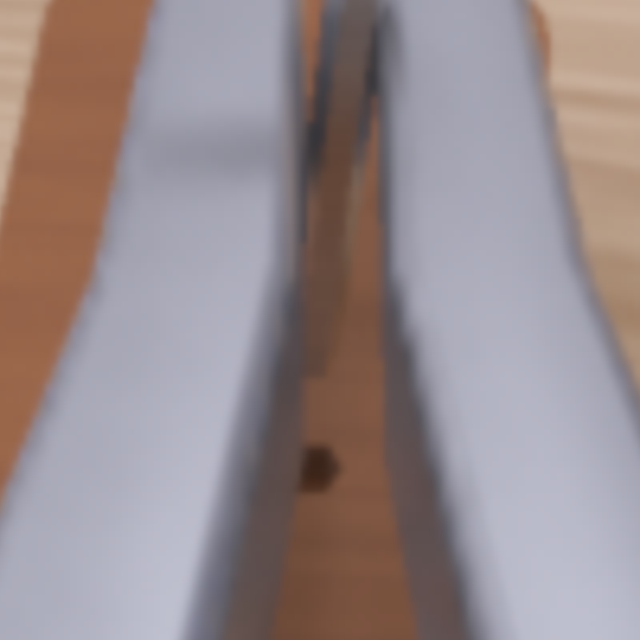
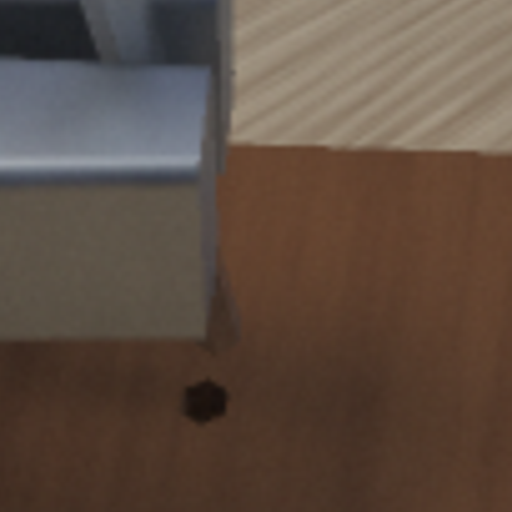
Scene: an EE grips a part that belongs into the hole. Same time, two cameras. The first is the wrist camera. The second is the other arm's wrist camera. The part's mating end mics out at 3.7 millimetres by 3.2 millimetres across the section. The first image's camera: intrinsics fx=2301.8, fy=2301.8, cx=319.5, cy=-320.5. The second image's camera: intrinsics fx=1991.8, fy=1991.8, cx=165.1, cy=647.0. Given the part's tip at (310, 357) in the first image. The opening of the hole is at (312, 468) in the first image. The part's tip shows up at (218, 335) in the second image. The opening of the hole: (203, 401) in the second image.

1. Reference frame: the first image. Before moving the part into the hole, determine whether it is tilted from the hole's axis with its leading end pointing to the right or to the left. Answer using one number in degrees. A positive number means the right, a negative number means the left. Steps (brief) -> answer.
Leading end at (310, 357)
30 mm back along its center line: (349, 50)
If it were straight, that would be at (299, 43)
The difference has a component of 49.5 px to the right
At about 17.79 px/mm, that's 49.5 / 17.79 = 2.8 mm
Its rear end leans asin(2.8 / 30) = 5° that way, so its leading end points to the left
Answer: -5

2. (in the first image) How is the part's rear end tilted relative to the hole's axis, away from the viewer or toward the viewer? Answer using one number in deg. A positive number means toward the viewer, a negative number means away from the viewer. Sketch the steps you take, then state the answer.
If it were straight, the part would be seen about 34° from end-on
It's seen about 34° from end-on
Its rear end leans 34 - 34 = 0°
Answer: 0

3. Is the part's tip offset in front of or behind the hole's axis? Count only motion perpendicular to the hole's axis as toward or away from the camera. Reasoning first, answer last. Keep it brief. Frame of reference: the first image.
The first image: leading end at (310, 357), hole at (312, 468)
The second image: leading end at (218, 335), hole at (203, 401)
Let g be the gap along the axis, d the offset away from the first image's camera, and s the offset to the right in the first image
s ≈ 0.1 mm
In the first image it looks 6.7 mm out along the axis: 0.53 g + 0.85 d = 6.7
In the second image it looks 4.3 mm out along the axis: 0.55 g - 0.22 d - 0.81 s = 4.3
Solving: g = 8.9 mm, d = 2.3 mm
Answer: Behind

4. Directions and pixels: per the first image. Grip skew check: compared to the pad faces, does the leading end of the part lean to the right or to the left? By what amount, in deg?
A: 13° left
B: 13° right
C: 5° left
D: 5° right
C
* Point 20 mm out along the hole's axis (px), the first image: (306, 284)
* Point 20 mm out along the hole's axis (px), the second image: (162, 241)
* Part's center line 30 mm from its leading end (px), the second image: (140, 81)
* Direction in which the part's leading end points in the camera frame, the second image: [0.18, 0.34, 0.92]
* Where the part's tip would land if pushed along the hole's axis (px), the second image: (234, 402)
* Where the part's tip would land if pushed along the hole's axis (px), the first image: (312, 436)

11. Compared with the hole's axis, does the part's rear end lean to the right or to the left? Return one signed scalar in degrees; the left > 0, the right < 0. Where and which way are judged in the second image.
2

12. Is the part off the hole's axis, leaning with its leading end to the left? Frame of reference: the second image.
No

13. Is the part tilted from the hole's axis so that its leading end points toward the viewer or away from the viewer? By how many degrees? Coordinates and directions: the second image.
Away, 5°

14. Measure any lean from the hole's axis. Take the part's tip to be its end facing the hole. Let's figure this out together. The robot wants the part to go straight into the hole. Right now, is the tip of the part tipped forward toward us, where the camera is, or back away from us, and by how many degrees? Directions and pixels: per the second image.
Back away from us, 5 degrees.
